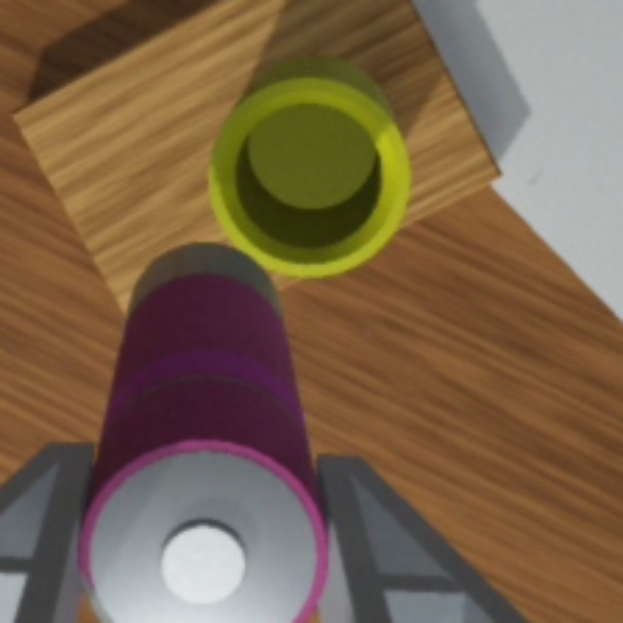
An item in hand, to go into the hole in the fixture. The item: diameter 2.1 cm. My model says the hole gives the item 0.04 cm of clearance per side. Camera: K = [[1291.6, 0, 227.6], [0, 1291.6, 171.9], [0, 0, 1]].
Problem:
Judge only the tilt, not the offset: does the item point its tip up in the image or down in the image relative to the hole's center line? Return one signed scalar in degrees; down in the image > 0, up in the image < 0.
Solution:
-1

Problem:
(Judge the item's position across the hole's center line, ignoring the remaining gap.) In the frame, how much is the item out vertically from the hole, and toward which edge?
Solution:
16.4 mm, toward the bottom edge

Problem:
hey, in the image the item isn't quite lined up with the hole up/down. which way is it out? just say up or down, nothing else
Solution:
down

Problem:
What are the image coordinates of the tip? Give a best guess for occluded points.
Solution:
[204, 315]

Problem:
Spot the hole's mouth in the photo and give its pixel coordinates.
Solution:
[308, 178]

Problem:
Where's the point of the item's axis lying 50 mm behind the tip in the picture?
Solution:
[203, 462]

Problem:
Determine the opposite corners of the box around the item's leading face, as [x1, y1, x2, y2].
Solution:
[128, 241, 281, 388]

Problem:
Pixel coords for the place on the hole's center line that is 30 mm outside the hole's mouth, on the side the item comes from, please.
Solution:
[303, 220]

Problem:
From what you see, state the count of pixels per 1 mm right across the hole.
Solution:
6.9

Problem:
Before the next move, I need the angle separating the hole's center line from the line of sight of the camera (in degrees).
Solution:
10°

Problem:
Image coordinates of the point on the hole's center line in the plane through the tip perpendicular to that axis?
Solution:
[305, 199]

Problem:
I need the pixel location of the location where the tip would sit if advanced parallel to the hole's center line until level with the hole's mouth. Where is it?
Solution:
[215, 286]
